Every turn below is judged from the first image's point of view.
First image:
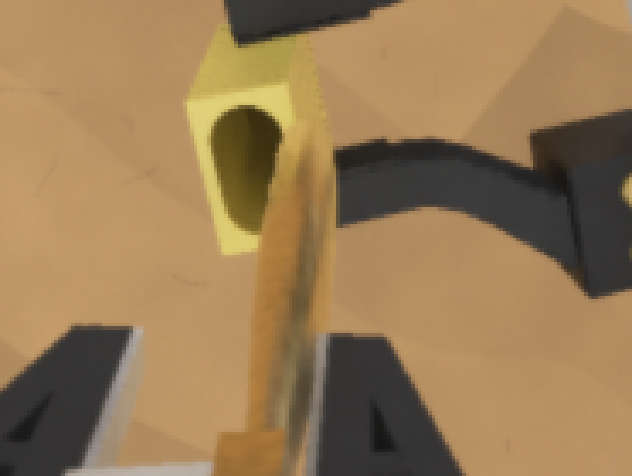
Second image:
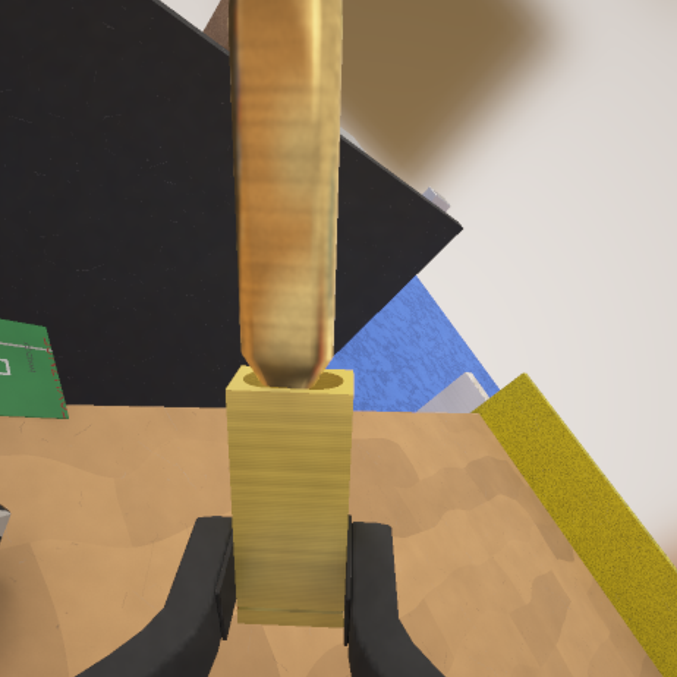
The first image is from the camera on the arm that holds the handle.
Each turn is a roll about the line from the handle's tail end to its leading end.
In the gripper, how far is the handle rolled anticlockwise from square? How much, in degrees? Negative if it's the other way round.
6

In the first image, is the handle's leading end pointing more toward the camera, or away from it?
away
